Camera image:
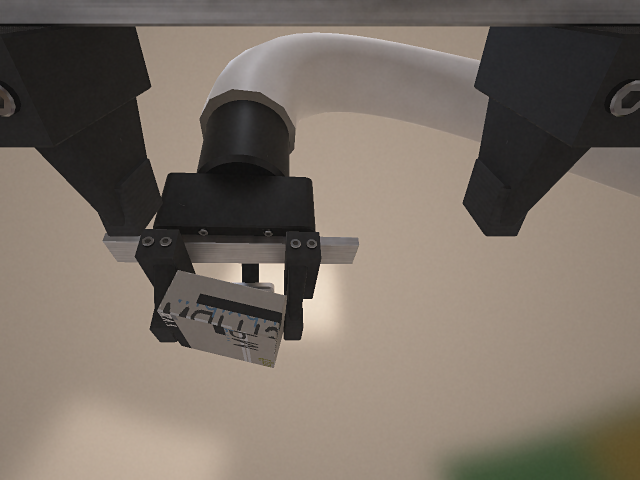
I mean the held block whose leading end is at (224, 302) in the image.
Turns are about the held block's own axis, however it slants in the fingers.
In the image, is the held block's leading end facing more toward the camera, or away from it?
toward
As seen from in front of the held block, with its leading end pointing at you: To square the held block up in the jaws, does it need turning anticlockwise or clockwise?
anticlockwise
